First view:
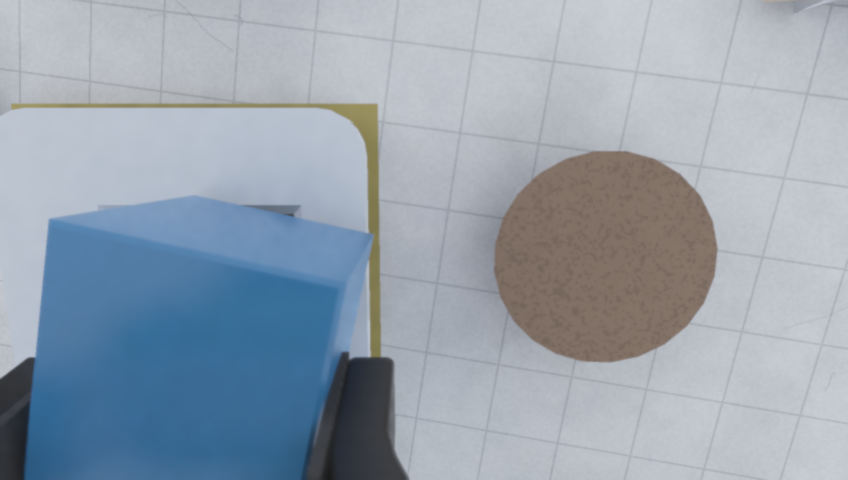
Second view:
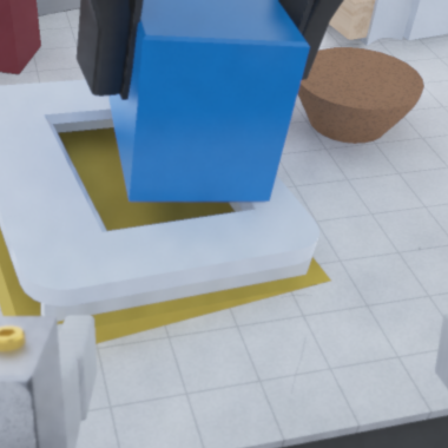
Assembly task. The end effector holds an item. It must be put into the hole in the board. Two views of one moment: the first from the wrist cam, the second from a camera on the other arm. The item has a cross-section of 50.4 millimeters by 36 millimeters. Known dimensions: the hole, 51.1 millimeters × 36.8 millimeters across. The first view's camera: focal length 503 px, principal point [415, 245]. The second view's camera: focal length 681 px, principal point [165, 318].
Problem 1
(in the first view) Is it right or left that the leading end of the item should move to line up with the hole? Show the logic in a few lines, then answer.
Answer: Leading end at [264, 332], hole at [209, 336]
Gap along the axis ≈ 0.8 mm
Pushed straight in, it lands at [265, 331]
Its miss has a component of 56.8 px right
Scale that way ≈ 4.78 px/mm
Offset = 56.8 / 4.78 = 11.9 mm
Final answer: left

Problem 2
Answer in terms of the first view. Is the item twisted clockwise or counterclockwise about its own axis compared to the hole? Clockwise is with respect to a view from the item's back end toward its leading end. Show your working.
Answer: Across its leading end, its midline runs from [181, 315] to [346, 349]
Matched to the hole, that would run from [181, 332] to [347, 332]
So it's rolled about 12° clockwise
Final answer: clockwise

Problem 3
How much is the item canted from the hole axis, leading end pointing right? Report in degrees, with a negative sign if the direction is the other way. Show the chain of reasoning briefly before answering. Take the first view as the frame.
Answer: Leading end at [264, 332]
30 mm back along its center line: [204, 401]
If it were straight, that would be at [204, 402]
The difference has a component of 0.0 px left
At about 6.74 px/mm, that's 0.0 / 6.74 = 0.0 mm
Its back end leans asin(0.0 / 30) = 0° that way
Final answer: 0

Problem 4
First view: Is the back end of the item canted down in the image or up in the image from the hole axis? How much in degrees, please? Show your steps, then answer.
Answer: Leading end at [264, 332]
30 mm back along its center line: [204, 401]
If it were straight, that would be at [204, 402]
The difference has a component of 0.9 px up in the image
At about 6.29 px/mm, that's 0.9 / 6.29 = 0.1 mm
Its back end leans asin(0.1 / 30) = 0° that way
Final answer: 0°

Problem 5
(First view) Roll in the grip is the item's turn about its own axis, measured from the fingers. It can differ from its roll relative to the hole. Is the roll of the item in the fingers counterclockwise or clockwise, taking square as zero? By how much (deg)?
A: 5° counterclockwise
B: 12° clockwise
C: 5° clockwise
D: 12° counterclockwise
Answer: B

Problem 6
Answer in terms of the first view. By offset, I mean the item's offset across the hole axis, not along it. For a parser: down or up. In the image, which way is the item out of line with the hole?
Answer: up

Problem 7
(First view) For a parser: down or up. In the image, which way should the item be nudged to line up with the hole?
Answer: down
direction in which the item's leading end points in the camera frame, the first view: [0.00, -0.17, 0.99]
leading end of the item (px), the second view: [183, 149]
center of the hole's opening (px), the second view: [143, 159]
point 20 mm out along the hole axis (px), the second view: [150, 89]
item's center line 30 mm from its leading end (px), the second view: [198, 41]
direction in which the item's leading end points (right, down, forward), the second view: [-0.11, 0.71, 0.70]
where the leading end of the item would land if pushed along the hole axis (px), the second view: [182, 152]
